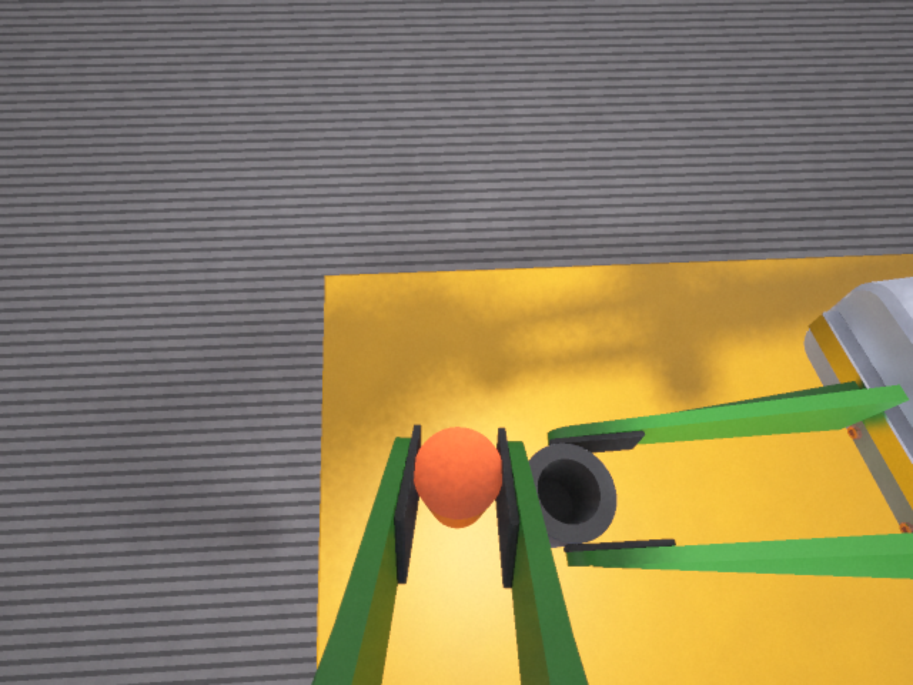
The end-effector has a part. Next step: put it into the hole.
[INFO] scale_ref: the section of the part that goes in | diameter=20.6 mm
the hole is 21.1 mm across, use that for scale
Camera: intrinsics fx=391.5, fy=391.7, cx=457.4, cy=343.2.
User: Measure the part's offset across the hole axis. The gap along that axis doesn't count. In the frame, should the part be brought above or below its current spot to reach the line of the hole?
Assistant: Above
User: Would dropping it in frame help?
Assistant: No
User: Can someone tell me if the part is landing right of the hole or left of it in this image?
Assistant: It's landing left of it.
